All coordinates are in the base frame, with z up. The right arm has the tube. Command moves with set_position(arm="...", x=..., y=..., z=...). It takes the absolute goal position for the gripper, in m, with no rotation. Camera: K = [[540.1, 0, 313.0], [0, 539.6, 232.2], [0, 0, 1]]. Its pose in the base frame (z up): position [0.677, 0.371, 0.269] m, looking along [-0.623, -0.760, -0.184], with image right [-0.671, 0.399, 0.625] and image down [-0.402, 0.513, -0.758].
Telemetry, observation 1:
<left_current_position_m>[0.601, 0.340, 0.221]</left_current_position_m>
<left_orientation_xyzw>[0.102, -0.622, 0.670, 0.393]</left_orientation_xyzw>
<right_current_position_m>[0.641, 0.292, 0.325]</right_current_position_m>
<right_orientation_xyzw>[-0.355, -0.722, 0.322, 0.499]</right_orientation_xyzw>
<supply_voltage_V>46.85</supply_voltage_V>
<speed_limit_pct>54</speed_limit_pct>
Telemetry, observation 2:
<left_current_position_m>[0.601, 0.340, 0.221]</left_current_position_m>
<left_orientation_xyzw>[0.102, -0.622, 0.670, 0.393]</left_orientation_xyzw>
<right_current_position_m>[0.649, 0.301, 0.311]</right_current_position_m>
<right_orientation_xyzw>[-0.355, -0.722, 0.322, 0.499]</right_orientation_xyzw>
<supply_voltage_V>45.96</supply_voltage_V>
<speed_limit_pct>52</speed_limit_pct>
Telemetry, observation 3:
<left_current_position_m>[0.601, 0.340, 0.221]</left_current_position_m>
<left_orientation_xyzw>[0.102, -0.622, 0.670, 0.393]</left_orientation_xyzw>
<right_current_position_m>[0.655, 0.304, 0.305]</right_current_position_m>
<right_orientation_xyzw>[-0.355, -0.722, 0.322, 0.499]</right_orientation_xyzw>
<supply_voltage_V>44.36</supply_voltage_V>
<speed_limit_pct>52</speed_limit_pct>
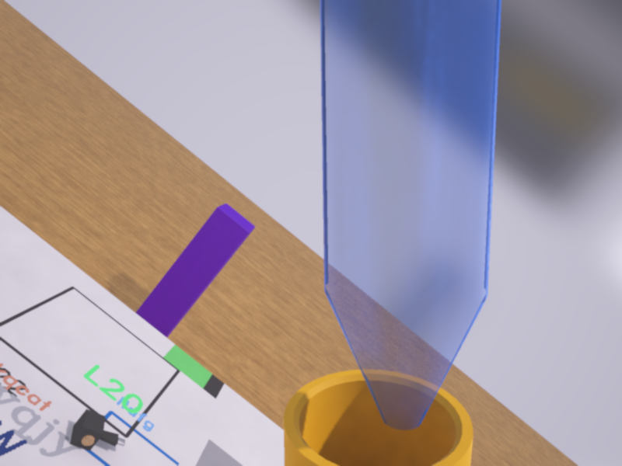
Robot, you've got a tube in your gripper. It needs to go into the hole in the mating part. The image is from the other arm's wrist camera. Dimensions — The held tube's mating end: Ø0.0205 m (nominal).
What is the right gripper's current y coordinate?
0.304
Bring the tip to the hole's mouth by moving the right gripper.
set_position(arm="right", x=0.656, y=0.302, z=0.303)
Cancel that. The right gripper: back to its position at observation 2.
set_position(arm="right", x=0.649, y=0.301, z=0.311)
